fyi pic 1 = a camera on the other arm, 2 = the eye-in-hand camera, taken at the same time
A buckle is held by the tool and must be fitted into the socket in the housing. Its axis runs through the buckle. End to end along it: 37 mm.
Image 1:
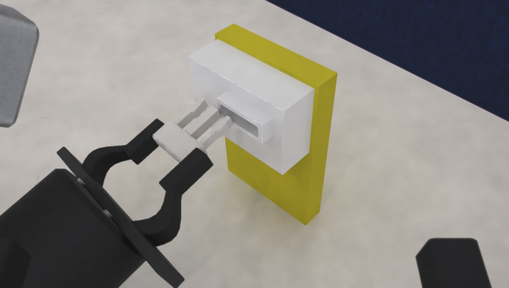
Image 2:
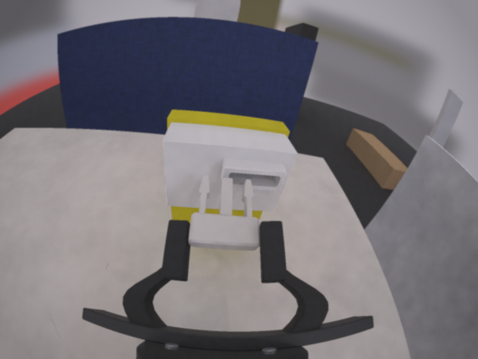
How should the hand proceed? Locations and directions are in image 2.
Tilt the buckle's tail end 8 degrees right and 14 degrees towards the camera, pivoting on its leading end. Shift the buckle 15.2 mm right and 4.4 mm away from the camera. Then slide it straight in.
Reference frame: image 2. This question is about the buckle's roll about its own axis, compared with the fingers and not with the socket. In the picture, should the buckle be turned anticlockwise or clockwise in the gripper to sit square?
anticlockwise
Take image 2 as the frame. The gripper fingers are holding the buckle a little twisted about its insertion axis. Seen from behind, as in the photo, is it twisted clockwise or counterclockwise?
Clockwise
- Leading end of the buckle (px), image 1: (217, 110)
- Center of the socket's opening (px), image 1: (238, 120)
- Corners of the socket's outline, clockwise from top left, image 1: (219, 103), (258, 127), (258, 138), (221, 114)
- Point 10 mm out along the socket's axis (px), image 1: (225, 129)
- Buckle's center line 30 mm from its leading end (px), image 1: (179, 145)
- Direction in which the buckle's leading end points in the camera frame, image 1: [0.69, -0.67, 0.26]
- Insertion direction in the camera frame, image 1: [0.69, -0.52, 0.50]
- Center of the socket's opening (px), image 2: (254, 180)
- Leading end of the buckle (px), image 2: (226, 180)
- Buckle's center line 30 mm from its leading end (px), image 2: (224, 233)
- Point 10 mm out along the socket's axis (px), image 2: (257, 192)
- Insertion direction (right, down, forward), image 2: [-0.10, -0.62, 0.77]
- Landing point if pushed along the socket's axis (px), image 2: (226, 178)
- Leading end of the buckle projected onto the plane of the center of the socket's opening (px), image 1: (219, 109)
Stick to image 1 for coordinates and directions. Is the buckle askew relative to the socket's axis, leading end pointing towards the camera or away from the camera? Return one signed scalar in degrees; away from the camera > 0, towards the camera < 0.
-14
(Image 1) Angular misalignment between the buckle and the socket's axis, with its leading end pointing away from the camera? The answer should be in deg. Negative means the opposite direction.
-14
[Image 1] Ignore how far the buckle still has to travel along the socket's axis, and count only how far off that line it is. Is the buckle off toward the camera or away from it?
away
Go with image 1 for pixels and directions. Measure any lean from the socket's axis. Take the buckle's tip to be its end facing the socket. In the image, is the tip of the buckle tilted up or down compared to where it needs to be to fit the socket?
up
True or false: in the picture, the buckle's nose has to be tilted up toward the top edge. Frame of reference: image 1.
False
